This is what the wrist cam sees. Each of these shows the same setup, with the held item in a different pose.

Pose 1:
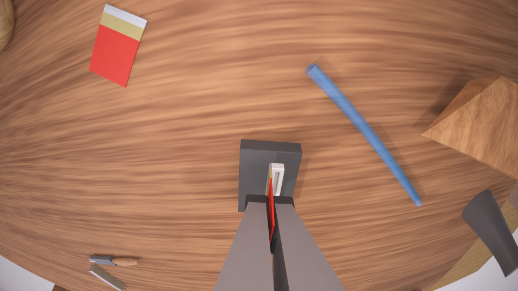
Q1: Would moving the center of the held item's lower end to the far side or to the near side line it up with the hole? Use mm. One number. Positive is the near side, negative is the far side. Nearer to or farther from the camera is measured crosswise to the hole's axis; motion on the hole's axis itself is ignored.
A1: -6

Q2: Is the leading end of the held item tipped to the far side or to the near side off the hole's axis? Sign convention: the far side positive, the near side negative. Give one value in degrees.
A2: 0.0

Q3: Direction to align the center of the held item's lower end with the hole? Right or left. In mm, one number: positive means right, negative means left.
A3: 3

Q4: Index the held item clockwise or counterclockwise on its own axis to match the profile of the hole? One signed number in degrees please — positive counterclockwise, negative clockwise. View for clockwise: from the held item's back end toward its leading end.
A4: 0.2

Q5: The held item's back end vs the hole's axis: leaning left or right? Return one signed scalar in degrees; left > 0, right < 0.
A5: -0.3

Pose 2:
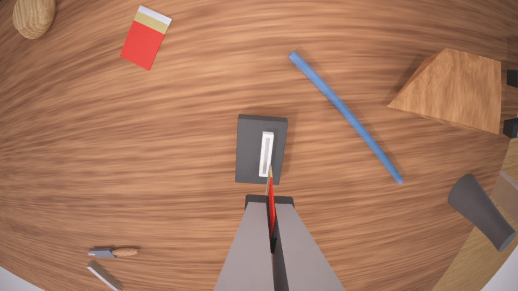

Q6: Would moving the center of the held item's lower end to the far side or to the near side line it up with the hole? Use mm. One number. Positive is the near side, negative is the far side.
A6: 0

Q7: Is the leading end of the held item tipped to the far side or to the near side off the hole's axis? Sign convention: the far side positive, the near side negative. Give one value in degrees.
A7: 0.0

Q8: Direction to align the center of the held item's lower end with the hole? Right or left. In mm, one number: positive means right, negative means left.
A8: 0

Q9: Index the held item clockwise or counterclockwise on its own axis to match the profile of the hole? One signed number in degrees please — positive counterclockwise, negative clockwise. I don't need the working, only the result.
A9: 0.0

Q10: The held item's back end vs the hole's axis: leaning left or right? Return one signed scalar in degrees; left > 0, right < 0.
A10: 0.0

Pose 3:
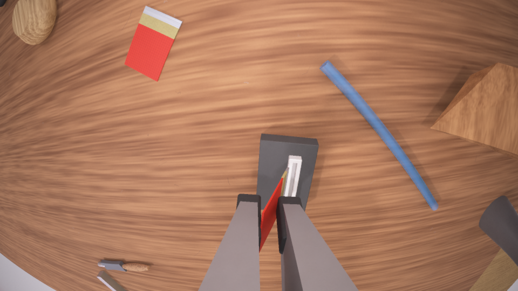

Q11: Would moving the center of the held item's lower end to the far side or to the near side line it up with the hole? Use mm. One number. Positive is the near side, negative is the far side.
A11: -2

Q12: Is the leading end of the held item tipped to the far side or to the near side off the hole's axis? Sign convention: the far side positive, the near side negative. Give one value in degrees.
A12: 3.1

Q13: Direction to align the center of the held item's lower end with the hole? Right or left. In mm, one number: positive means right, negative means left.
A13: 4

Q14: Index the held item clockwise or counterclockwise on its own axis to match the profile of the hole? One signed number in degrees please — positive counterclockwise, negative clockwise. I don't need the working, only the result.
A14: 1.1

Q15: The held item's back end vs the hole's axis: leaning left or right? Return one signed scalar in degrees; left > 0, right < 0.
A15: 15.5

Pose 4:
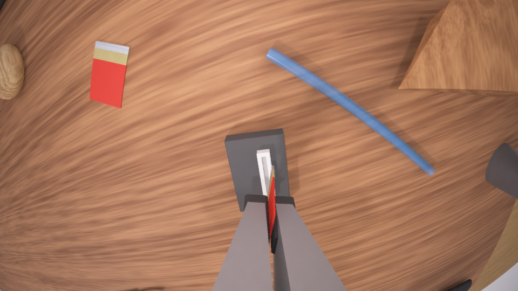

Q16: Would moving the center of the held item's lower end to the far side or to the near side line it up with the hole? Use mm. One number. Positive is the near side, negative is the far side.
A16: 2

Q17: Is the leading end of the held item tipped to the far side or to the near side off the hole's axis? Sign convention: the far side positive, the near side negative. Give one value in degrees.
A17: -0.2

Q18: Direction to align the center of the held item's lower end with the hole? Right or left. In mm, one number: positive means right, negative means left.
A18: -1

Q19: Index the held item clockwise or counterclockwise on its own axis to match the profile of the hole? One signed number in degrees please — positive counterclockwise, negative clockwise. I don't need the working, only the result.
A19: 14.7

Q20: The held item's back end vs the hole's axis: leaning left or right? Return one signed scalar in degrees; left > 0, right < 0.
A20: 1.7

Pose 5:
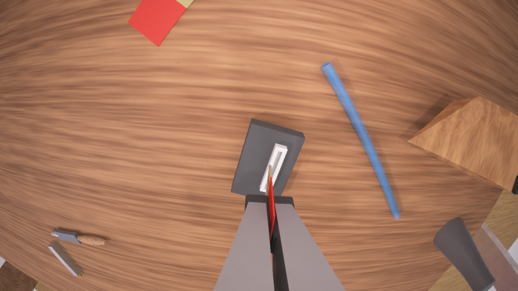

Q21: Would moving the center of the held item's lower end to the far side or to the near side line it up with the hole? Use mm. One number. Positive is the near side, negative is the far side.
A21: 1

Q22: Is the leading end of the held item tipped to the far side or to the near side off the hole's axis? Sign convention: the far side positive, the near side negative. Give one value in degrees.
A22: 0.0

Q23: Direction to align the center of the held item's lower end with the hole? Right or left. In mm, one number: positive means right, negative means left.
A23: 3

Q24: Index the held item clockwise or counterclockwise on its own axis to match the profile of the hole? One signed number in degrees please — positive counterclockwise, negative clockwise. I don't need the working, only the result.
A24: -11.8

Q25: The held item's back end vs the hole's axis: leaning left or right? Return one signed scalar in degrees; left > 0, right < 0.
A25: 0.0

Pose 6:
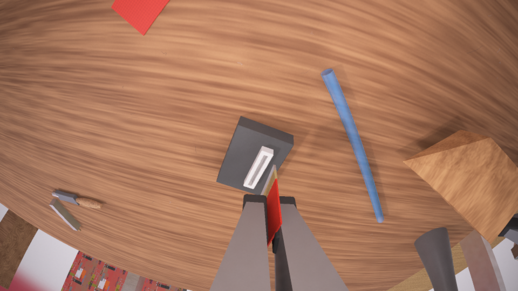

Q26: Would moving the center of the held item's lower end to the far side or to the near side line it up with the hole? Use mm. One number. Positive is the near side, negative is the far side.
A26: -3

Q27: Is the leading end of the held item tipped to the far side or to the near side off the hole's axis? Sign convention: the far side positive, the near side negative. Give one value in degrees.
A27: 8.1

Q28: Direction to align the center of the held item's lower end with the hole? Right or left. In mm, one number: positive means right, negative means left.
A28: -5

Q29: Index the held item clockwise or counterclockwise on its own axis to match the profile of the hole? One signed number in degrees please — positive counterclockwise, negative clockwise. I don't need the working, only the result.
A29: -3.9

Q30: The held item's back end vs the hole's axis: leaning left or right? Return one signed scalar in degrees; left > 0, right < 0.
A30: -5.4

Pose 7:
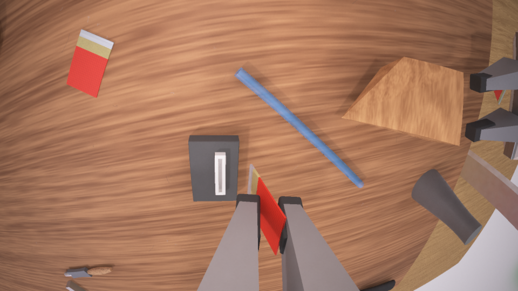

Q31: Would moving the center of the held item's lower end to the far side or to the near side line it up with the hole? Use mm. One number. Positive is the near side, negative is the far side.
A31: -12

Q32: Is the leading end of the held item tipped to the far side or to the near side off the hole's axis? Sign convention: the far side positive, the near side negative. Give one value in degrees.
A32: -3.7

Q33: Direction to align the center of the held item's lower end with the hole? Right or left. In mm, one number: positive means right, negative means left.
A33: -15

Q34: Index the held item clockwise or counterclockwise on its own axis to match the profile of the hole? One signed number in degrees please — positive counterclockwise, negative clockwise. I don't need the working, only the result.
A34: 0.0

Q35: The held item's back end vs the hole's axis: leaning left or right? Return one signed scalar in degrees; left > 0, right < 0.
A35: -12.7

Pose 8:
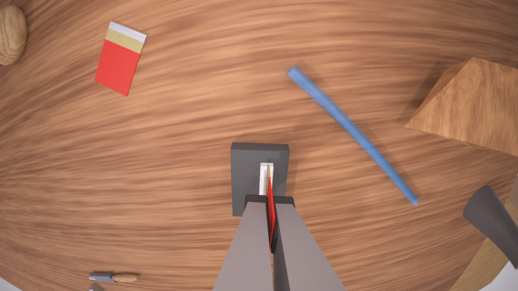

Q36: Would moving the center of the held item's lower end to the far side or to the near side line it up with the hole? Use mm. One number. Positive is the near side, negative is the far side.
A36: -7

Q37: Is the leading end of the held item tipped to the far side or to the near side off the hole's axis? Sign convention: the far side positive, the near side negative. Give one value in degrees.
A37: -1.2

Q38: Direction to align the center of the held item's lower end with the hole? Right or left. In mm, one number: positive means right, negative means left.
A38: 0

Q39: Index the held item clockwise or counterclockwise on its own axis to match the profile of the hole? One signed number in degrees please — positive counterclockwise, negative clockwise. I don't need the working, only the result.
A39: 1.1

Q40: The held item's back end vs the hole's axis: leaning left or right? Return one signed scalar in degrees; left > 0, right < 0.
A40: -1.4
